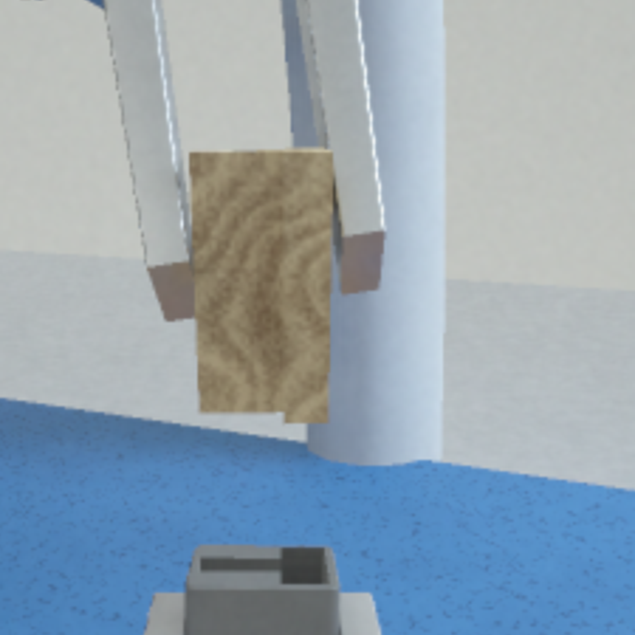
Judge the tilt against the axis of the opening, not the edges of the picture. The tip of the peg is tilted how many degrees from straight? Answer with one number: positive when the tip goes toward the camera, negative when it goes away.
-6.0°
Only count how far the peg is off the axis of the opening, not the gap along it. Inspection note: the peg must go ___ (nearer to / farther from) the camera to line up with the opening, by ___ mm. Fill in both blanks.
Nearer to, 5.1 mm
